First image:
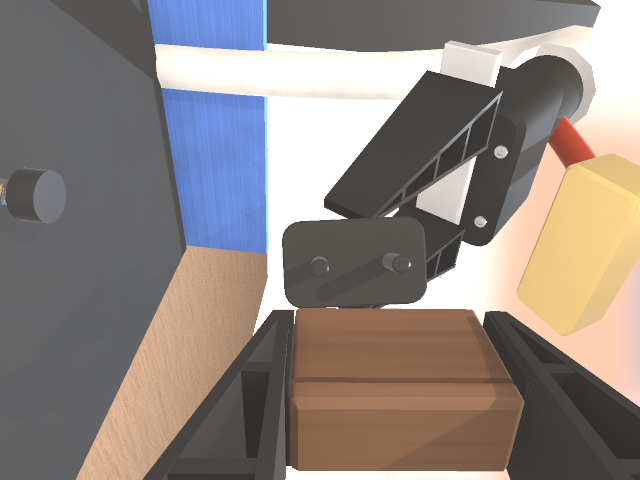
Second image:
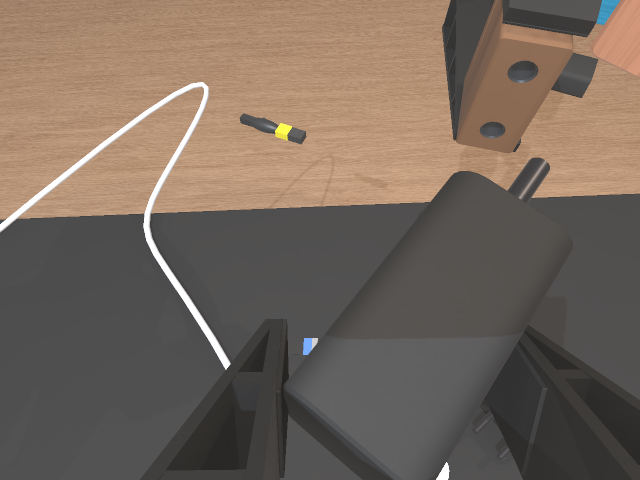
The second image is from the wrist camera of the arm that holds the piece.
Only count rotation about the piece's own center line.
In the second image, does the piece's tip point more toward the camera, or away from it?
Away
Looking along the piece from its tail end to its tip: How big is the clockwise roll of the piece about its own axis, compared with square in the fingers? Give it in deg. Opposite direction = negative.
4
